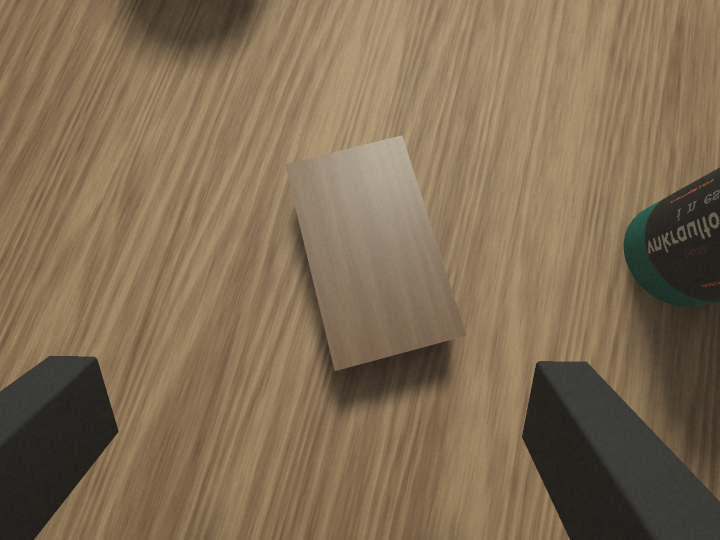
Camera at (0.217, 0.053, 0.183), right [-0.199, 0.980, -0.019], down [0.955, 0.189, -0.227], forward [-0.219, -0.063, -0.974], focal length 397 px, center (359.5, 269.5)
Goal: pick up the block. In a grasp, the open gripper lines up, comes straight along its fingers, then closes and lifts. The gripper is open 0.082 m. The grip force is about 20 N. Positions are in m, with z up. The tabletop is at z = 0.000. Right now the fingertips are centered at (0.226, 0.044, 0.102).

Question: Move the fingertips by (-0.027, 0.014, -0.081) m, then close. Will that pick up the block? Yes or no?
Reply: Yes

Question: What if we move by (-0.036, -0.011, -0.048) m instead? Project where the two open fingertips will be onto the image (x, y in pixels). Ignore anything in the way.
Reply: (206, 267) and (450, 268)

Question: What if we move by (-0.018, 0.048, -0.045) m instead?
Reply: (366, 356) and (636, 359)

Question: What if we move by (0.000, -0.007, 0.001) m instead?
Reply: (72, 389) and (493, 394)

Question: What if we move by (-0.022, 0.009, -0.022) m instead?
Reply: (221, 312) and (538, 314)
